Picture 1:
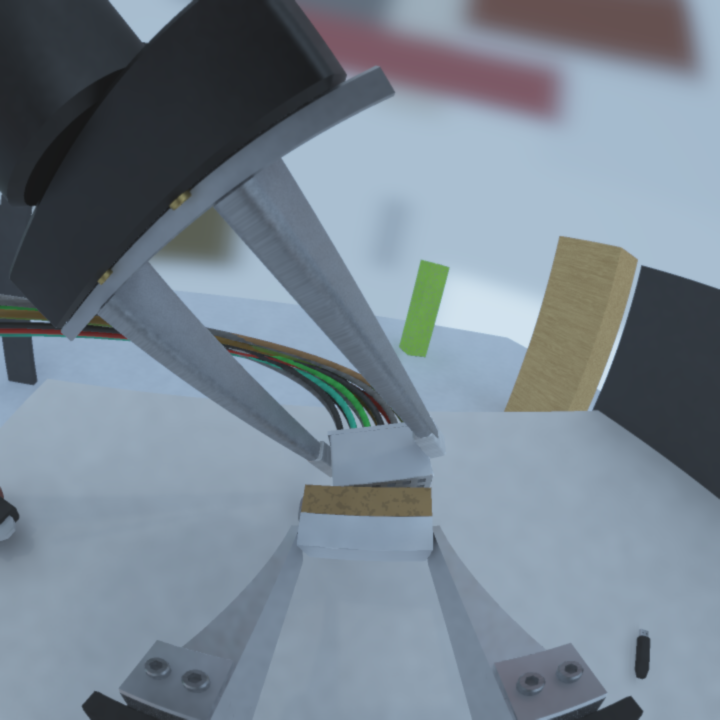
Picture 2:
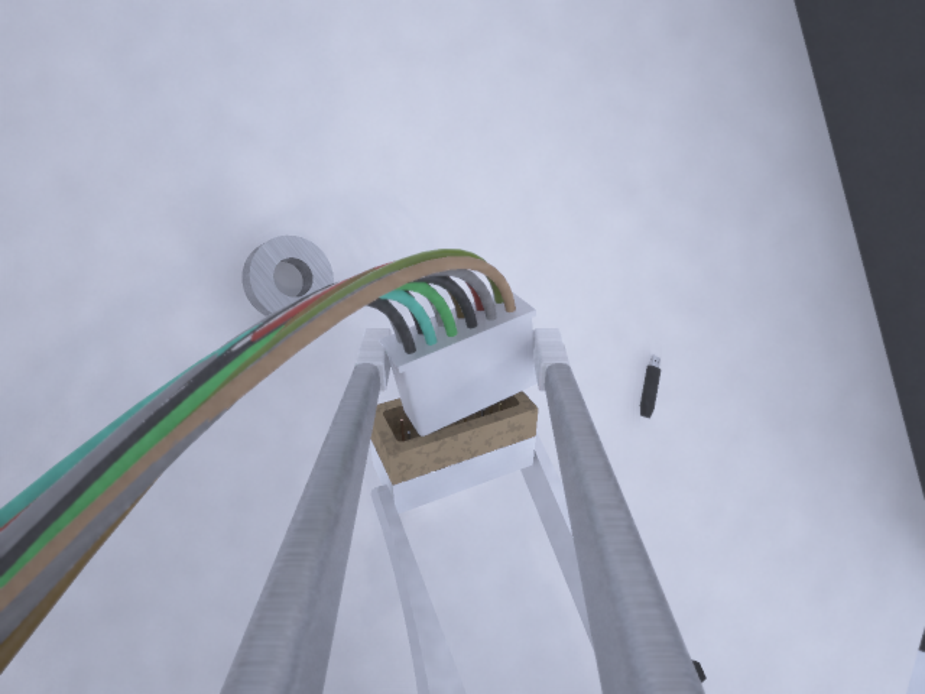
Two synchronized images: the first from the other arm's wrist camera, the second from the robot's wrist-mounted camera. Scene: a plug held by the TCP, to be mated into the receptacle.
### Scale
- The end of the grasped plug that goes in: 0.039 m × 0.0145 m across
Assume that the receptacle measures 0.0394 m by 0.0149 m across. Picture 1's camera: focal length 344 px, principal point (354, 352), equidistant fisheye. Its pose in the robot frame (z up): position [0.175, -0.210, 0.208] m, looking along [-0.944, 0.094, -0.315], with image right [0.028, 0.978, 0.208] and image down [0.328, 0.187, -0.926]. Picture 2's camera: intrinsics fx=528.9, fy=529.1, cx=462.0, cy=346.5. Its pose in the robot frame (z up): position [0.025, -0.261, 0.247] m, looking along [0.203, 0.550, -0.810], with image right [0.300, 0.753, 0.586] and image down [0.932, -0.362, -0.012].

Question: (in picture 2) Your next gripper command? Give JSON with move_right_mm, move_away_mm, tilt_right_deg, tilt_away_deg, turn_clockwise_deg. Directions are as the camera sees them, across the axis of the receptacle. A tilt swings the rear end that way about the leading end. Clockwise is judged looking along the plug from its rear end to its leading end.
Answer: {"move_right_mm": -5.8, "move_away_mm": -1.4, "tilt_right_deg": 9, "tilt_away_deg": 2, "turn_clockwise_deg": 1}
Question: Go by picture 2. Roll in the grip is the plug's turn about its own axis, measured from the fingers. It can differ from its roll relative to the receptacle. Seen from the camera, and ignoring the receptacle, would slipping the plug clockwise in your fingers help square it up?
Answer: Yes
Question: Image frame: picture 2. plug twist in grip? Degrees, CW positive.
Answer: -26°
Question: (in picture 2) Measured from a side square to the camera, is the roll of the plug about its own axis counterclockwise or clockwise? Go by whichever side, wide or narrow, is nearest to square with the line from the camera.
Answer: Counterclockwise
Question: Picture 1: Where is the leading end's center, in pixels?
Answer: (383, 489)
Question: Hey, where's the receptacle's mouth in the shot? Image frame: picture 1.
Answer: (368, 497)
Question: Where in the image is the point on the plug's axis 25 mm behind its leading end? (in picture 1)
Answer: (376, 437)
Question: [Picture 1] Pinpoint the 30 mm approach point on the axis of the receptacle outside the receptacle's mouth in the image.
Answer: (372, 433)
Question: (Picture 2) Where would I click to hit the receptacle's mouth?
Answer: (452, 407)
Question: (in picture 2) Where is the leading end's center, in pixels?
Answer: (471, 396)
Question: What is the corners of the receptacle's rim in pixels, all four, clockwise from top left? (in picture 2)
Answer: (381, 411), (497, 377), (521, 404), (398, 443)
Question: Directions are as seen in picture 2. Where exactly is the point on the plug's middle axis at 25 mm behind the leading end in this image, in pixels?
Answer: (457, 327)
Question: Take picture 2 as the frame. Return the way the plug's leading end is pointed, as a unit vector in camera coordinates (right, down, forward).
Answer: [0.16, 0.80, 0.58]
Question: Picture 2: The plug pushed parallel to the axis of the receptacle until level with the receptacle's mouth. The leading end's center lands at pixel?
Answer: (471, 404)
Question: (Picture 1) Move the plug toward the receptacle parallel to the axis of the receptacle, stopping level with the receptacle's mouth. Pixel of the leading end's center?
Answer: (383, 496)
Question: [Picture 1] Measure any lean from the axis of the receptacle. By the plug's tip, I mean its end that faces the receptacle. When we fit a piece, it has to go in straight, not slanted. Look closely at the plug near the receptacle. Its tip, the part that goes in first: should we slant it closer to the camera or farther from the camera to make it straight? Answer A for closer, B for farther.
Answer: B
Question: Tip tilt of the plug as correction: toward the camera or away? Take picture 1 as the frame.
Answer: As correction, the tip should be tilted 2° away from the camera.
